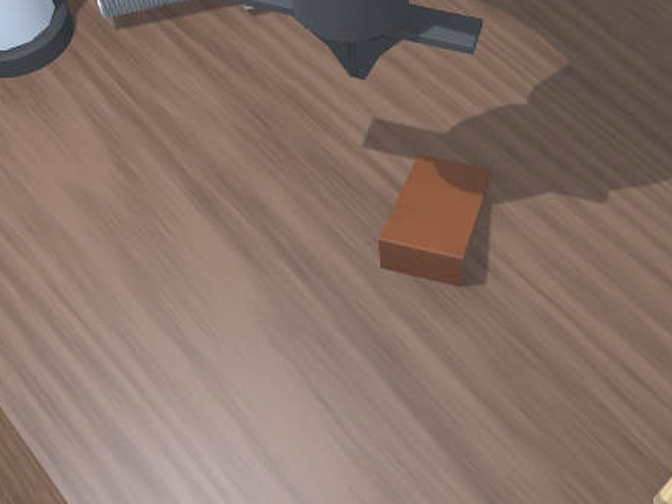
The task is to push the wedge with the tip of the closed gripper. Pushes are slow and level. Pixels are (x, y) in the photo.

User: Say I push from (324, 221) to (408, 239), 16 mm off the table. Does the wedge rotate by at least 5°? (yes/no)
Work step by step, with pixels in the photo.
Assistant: In the photo, it goes mostly right.
The center of mass is at (433, 225).
The push's line passes below the center of mass.
Pushing right, below the center of mass, turns it counterclockwise.
Answer: yes
